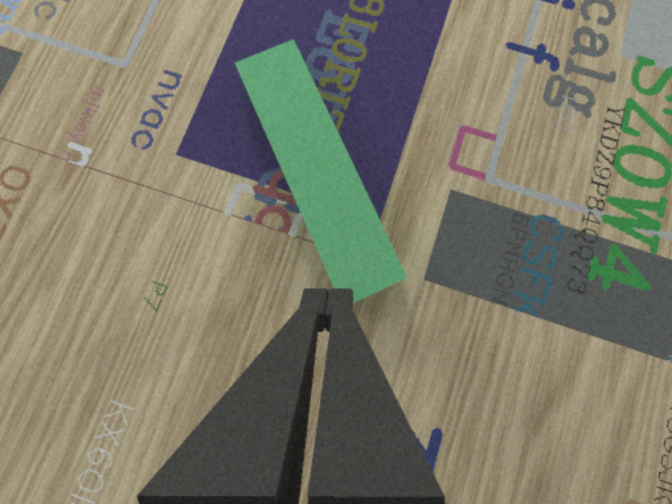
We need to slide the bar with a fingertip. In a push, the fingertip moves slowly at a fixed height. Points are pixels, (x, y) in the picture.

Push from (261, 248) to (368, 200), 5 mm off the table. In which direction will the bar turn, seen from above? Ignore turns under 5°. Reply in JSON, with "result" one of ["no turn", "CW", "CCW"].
{"result": "CCW"}
